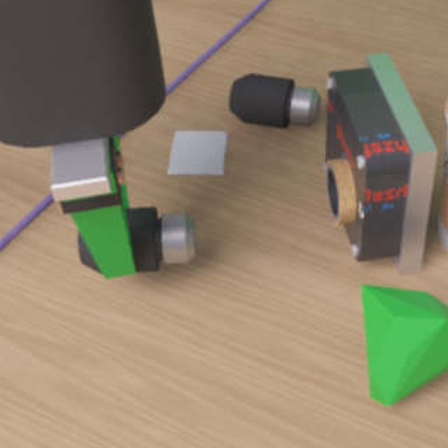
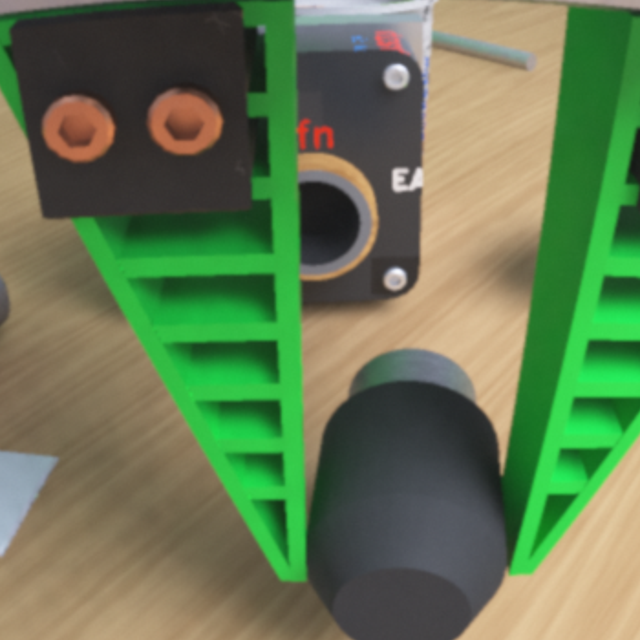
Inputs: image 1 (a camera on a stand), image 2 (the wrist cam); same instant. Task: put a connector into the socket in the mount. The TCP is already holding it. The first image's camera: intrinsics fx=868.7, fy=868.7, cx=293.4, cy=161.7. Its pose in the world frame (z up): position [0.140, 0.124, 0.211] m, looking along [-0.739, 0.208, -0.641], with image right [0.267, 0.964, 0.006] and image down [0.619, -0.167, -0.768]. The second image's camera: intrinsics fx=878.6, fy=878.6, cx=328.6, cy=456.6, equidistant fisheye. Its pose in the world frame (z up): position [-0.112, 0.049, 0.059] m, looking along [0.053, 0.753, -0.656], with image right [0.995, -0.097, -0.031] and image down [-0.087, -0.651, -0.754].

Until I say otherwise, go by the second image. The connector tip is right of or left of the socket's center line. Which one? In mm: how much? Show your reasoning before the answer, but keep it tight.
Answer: Leading end at (412, 389), socket at (313, 224)
Gap along the axis ≈ 56.3 mm
Pushed straight in, it lands at (384, 222)
Its miss has a component of 71.5 px right
Scale that way ≈ 5.01 px/mm
Offset = 71.5 / 5.01 = 14.3 mm
Answer: right, 14.3 mm

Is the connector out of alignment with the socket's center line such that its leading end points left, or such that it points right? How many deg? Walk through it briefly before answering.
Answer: Leading end at (412, 389)
30 mm back along its center line: (405, 538)
If it were straight, that would be at (435, 537)
The difference has a component of 29.4 px left
At about 8.19 px/mm, that's 29.4 / 8.19 = 3.6 mm
Its tail end leans asin(3.6 / 30) = 7° that way, so its leading end points right
Answer: right, 7°
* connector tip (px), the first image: (194, 236)
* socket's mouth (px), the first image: (332, 192)
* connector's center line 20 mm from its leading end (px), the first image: (140, 239)
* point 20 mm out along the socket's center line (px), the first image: (283, 198)
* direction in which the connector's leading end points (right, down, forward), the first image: [1.00, -0.05, 0.06]
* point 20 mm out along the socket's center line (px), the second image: (313, 272)
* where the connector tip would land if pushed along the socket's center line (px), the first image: (341, 217)

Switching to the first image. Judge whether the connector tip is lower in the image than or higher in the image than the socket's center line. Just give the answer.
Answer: lower

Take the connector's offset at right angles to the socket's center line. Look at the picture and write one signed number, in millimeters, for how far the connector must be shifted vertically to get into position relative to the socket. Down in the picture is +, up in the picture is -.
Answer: -10.0 mm
